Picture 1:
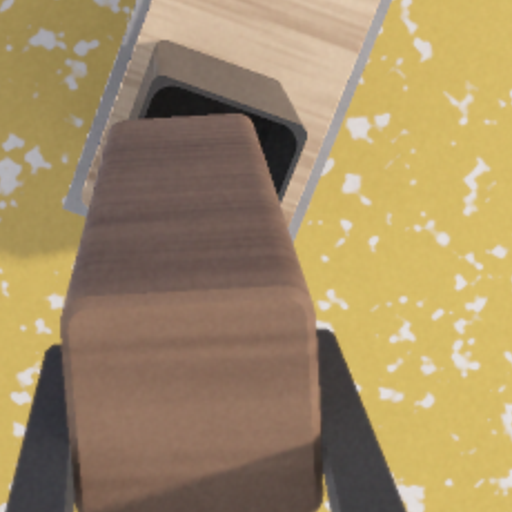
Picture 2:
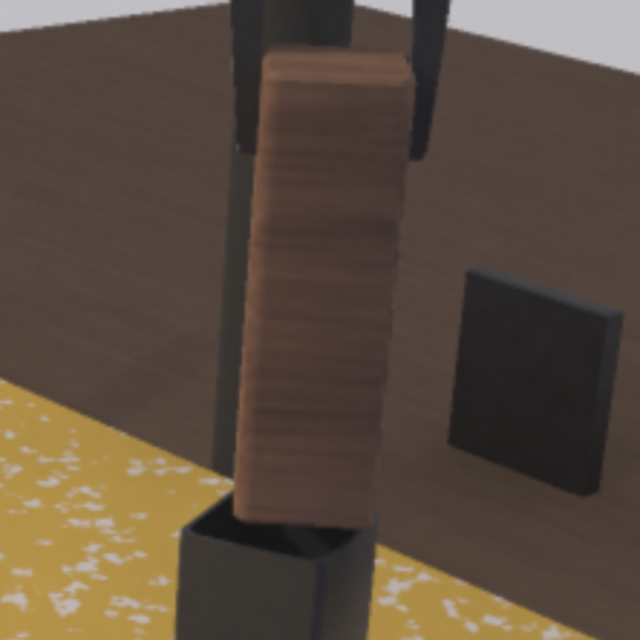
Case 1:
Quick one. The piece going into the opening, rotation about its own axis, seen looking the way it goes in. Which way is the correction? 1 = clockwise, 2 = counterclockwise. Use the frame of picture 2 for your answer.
1

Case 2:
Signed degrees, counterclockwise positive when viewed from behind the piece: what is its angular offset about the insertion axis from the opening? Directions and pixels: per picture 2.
+24

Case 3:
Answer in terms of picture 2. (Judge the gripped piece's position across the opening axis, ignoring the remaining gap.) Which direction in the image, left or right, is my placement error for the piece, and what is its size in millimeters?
Right, 4.6 mm

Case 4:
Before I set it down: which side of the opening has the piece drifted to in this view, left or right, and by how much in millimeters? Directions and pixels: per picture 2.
Right, 4.6 millimeters

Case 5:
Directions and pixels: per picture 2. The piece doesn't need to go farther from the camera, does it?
No, it doesn't.

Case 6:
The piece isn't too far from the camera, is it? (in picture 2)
Yes, it is.

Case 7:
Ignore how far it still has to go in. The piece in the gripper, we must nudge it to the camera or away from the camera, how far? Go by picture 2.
To the camera, 0.9 mm.
